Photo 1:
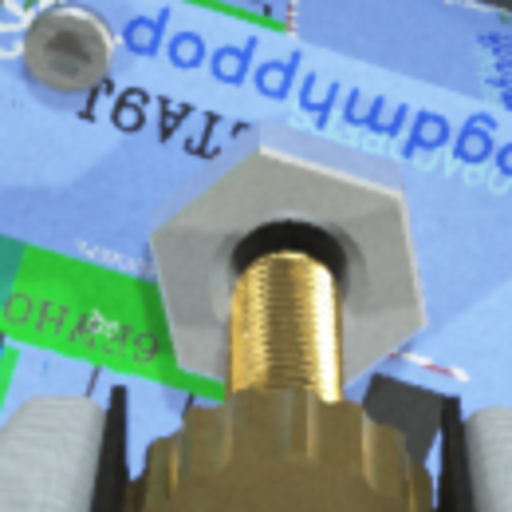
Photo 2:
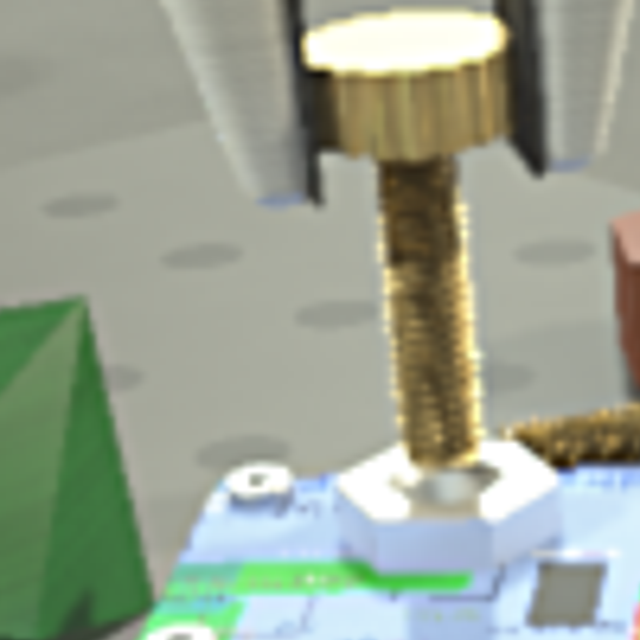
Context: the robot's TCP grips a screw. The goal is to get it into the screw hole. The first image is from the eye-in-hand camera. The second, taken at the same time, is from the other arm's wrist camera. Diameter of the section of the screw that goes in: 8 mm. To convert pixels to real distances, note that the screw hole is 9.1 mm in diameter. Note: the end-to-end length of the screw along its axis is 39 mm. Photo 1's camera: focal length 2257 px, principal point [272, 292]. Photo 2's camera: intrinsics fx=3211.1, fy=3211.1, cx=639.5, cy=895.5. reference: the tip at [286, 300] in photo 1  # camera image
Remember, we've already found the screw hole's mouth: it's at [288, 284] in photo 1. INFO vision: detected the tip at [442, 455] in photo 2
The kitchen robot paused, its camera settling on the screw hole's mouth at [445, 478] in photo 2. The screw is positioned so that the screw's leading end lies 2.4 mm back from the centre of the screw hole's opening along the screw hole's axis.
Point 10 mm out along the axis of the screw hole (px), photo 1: [287, 346]
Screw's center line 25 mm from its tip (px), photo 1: [282, 476]
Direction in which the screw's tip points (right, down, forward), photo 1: [0.02, -0.43, 0.90]
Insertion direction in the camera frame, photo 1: [0.02, -0.43, 0.90]
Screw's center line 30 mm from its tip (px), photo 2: [413, 141]
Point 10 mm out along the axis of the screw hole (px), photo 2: [436, 378]
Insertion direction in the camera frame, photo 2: [0.06, 0.87, 0.48]
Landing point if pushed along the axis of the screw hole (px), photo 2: [444, 479]
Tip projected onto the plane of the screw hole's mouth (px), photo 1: [287, 285]
